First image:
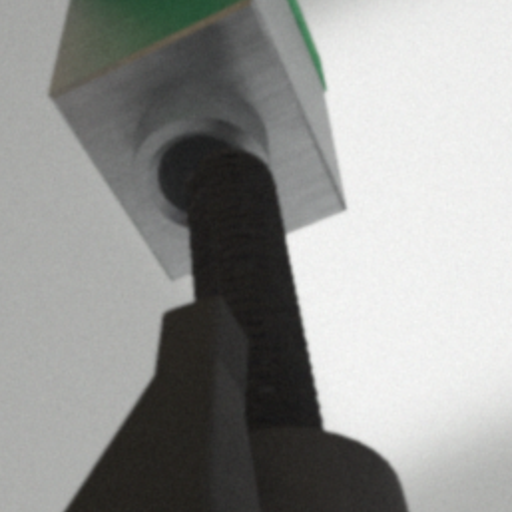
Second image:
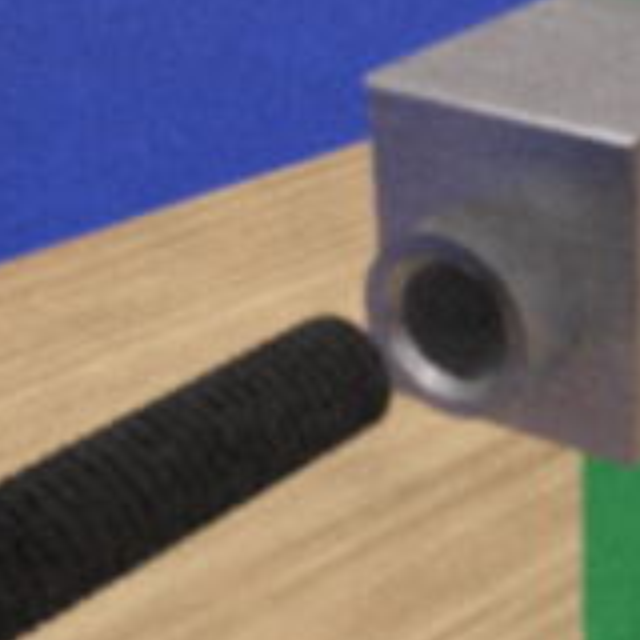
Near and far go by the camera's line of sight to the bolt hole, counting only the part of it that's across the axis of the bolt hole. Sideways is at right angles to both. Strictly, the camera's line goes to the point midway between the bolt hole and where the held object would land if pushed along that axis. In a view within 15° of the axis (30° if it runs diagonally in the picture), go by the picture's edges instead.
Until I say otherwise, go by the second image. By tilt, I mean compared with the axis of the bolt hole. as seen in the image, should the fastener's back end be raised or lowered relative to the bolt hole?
it should be lowered.

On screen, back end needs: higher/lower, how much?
Lower, 2°

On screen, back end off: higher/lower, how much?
Higher, 2°

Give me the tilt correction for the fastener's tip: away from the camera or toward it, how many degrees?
Away from the camera, 2°

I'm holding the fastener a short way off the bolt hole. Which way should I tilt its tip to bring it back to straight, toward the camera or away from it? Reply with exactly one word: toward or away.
away

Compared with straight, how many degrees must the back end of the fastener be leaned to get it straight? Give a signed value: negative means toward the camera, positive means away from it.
-2°

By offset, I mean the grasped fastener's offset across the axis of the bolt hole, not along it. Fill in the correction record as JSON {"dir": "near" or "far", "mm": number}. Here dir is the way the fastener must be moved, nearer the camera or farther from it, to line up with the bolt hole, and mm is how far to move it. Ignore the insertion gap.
{"dir": "near", "mm": 7.3}

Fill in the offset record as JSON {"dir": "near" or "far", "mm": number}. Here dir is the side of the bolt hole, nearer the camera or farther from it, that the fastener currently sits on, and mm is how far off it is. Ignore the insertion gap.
{"dir": "far", "mm": 7.3}
